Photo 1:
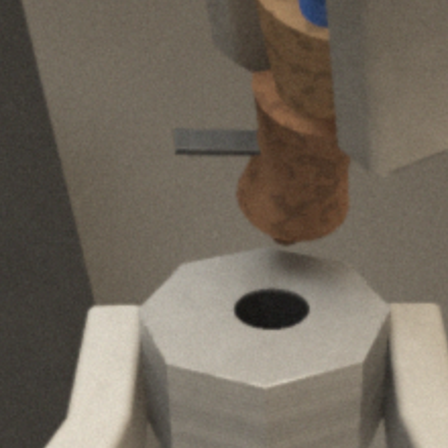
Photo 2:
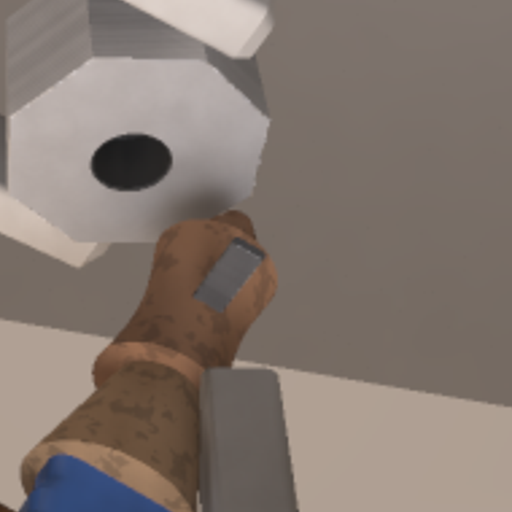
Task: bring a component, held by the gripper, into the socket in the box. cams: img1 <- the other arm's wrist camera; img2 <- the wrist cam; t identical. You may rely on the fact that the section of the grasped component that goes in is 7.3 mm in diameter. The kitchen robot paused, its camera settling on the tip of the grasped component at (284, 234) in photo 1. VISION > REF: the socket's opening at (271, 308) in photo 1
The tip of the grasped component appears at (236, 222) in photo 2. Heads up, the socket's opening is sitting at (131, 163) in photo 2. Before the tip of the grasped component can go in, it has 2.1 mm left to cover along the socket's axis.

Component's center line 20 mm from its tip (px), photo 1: (308, 128)
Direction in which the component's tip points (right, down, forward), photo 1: [-0.13, 0.60, 0.79]
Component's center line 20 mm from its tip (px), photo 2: (179, 347)
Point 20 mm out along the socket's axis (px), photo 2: (148, 309)
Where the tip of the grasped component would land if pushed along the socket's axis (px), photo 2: (234, 208)
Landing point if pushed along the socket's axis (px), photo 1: (284, 249)

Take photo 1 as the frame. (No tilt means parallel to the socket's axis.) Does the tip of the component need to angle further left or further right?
Further right

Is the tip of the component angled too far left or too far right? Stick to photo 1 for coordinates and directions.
Too far left

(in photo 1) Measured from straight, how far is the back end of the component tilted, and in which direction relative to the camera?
25°, toward the camera

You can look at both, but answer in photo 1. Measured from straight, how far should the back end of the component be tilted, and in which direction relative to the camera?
25°, away from the camera

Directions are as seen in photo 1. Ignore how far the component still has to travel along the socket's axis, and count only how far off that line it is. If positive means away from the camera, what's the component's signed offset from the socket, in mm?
+14.2 mm

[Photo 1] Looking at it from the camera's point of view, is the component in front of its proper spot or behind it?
behind

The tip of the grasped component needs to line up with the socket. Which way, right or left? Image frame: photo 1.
Left
